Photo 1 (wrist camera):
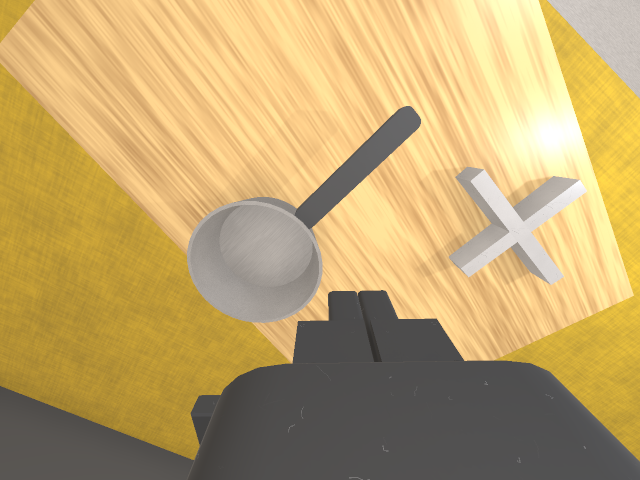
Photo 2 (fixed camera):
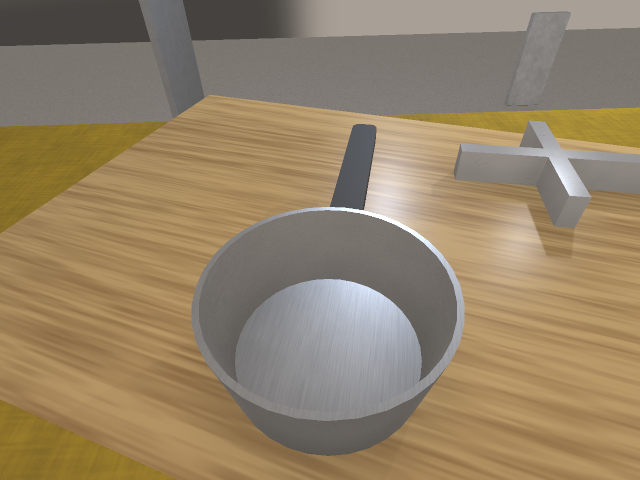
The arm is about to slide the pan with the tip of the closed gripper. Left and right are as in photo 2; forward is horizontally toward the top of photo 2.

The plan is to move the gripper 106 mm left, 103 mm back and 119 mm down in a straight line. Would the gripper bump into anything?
No.
